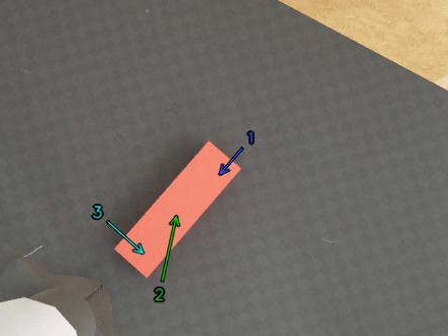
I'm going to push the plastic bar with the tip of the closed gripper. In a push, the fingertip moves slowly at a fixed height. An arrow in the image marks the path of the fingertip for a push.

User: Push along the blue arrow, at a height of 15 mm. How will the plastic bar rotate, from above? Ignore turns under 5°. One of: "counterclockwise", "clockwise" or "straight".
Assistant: straight
